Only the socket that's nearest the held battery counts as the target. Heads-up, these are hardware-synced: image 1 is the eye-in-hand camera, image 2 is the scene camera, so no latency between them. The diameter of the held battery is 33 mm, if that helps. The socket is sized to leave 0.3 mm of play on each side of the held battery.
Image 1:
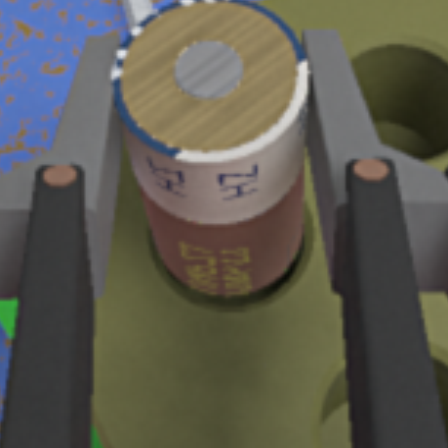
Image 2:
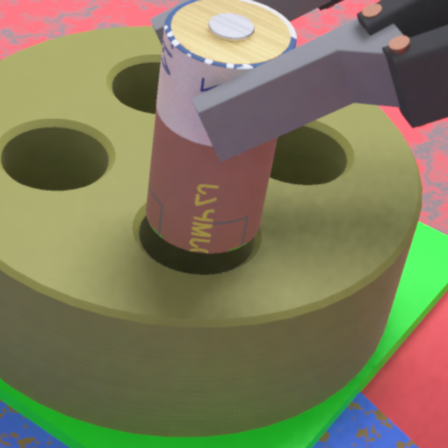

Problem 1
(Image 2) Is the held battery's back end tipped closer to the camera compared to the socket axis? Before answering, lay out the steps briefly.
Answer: If it were straight, the held battery would be seen about 51° from end-on
It's seen about 49° from end-on
Its back end leans 51 - 49 = 2° closer to the camera, so its tip points farther from the camera
=> Yes

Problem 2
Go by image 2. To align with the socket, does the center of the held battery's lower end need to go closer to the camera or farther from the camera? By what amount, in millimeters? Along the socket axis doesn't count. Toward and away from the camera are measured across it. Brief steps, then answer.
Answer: Image 2: tip at x=203, y=214, socket at x=197, y=230
Image 1: tip at x=227, y=222, socket at x=230, y=230
Let g be the gap along the axis, d the offset away from image 2's camera, and s the offset to the right in image 2
s ≈ 1.1 mm
In image 2 it looks 4.7 mm out along the axis: 0.77 g + 0.64 d = 4.7
In image 1 it looks -0.6 mm across the axis (right is positive): 0.92 d - 0.38 s = -0.6
Solving: g = 6.3 mm, d = -0.2 mm
=> 0.2 mm farther
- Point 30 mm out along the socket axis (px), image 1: x=227, y=169
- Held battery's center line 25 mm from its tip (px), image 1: x=221, y=171
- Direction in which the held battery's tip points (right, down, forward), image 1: [0.09, 0.56, 0.82]
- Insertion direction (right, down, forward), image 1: [0.06, 0.56, 0.82]
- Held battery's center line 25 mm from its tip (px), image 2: x=213, y=145
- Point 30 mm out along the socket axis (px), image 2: x=208, y=146
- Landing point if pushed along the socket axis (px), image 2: x=200, y=231
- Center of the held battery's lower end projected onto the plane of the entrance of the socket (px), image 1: x=228, y=234

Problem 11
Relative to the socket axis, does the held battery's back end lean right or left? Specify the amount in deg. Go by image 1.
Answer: 2 deg left

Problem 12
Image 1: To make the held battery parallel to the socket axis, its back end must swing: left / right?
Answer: Right
